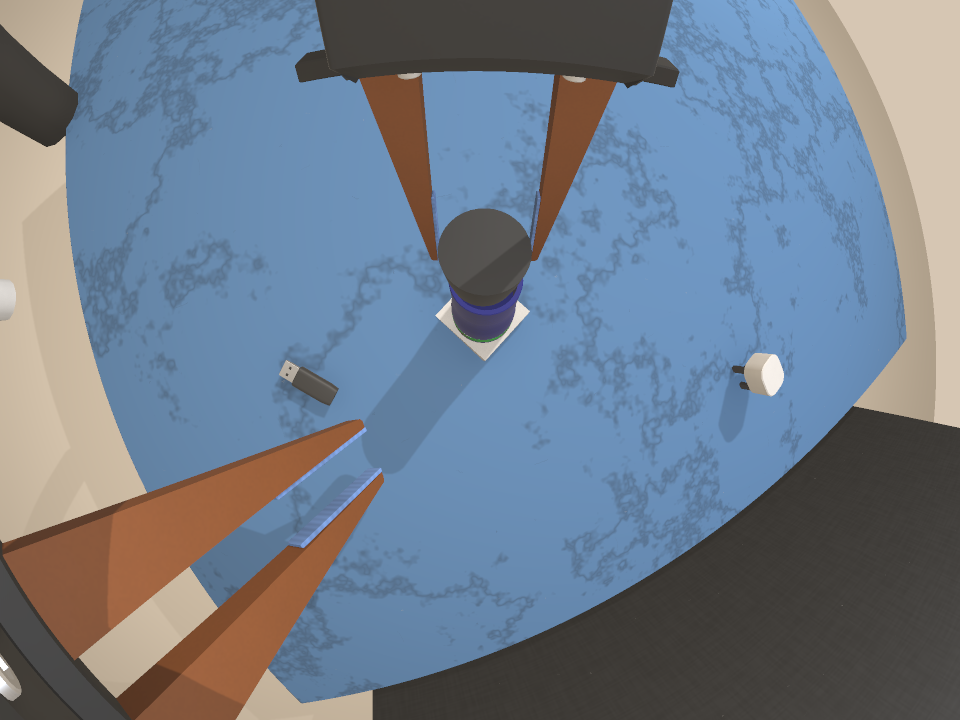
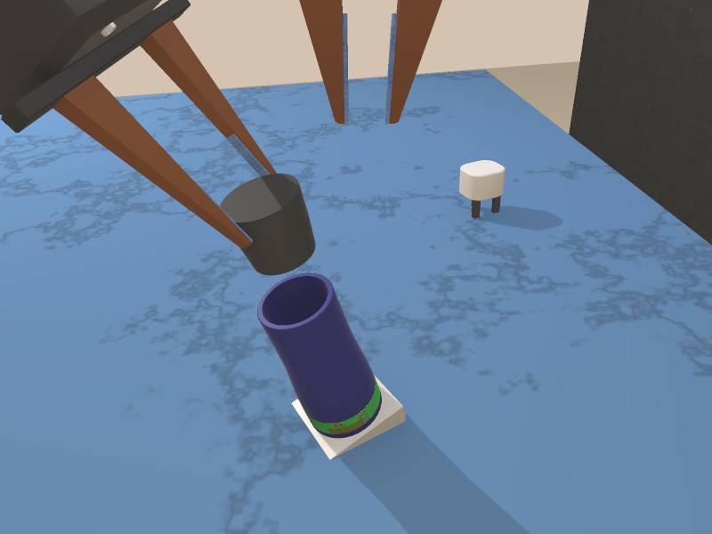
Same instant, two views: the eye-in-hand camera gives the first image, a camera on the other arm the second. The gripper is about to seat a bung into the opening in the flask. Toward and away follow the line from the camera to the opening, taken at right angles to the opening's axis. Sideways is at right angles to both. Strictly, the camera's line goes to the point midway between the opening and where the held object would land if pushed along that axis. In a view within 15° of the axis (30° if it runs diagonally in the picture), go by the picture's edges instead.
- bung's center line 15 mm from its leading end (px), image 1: (483, 262)
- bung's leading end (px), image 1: (482, 274)
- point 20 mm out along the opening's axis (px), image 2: (279, 268)
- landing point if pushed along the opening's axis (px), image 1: (481, 292)
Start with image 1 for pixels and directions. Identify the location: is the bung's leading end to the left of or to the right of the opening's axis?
left
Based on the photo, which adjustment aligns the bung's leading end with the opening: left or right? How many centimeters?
0.16 cm right
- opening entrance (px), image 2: (294, 299)
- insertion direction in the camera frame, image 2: [0.27, 0.74, 0.61]
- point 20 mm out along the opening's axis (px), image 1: (487, 266)
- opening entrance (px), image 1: (485, 278)
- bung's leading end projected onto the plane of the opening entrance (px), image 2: (306, 302)
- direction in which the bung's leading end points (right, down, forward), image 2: [0.26, 0.75, 0.61]
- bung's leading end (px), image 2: (283, 253)
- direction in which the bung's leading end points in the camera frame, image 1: [-0.01, 0.08, 1.00]
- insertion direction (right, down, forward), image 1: [0.00, 0.09, 1.00]
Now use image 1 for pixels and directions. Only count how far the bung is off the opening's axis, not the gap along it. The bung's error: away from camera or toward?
Toward the camera.
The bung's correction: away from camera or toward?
Away from the camera.
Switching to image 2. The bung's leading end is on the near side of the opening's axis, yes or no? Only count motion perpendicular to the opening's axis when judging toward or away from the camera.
yes
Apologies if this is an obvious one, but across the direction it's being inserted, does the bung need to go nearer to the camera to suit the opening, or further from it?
further
